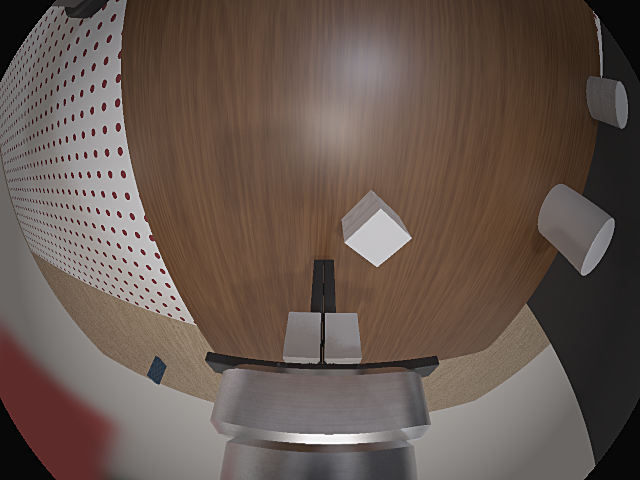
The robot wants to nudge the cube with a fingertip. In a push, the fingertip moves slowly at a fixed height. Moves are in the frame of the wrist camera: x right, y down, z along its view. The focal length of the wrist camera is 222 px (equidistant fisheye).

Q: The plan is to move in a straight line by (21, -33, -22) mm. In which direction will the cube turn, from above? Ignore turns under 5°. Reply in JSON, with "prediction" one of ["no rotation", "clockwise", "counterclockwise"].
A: {"prediction": "clockwise"}
